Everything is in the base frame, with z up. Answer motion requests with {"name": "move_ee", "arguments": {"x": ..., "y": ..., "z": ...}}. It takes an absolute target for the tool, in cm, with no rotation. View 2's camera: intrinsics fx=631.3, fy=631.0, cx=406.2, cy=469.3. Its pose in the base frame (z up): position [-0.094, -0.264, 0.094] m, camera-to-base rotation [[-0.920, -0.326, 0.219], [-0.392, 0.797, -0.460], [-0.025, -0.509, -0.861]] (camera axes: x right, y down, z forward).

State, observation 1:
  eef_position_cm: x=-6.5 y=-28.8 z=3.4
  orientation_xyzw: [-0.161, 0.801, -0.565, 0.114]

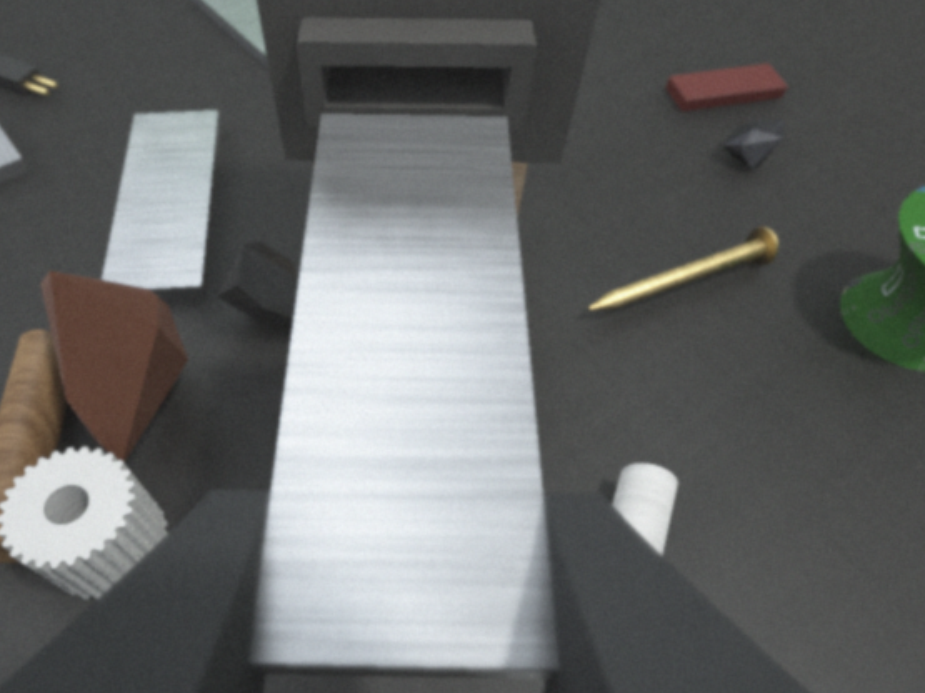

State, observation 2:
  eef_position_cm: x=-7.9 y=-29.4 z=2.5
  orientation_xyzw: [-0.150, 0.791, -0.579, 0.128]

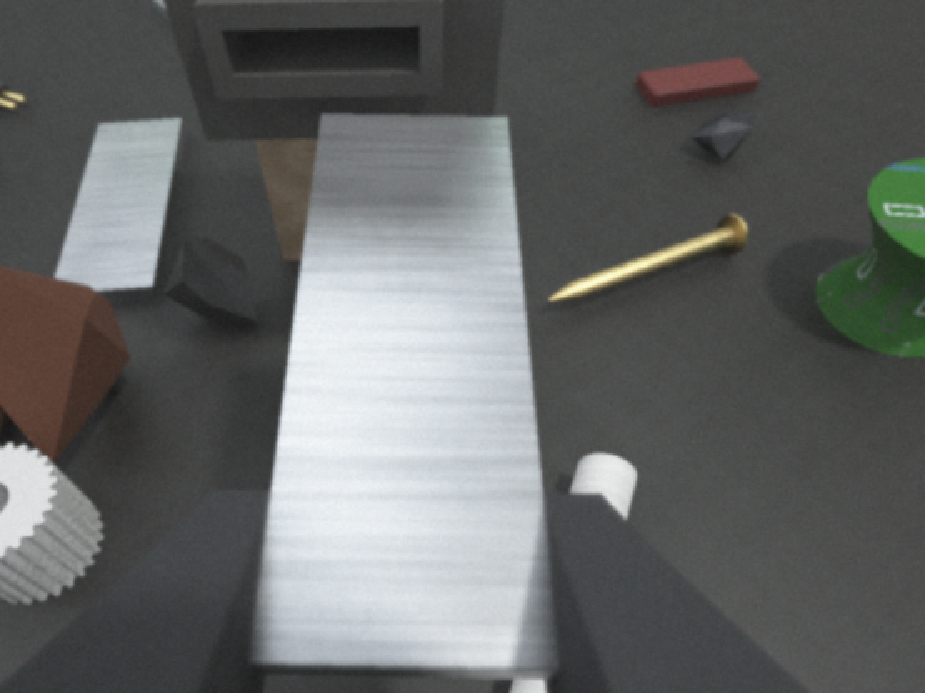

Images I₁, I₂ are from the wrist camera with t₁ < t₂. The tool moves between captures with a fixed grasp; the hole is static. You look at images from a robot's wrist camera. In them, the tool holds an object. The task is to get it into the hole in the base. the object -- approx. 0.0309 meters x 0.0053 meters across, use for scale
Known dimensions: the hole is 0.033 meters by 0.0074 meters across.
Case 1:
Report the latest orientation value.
[-0.150, 0.791, -0.579, 0.128]

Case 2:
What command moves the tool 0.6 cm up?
{"name": "move_ee", "arguments": {"x": -7.9, "y": -29.4, "z": 3.1}}

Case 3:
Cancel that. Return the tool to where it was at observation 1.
{"name": "move_ee", "arguments": {"x": -6.5, "y": -28.8, "z": 3.4}}
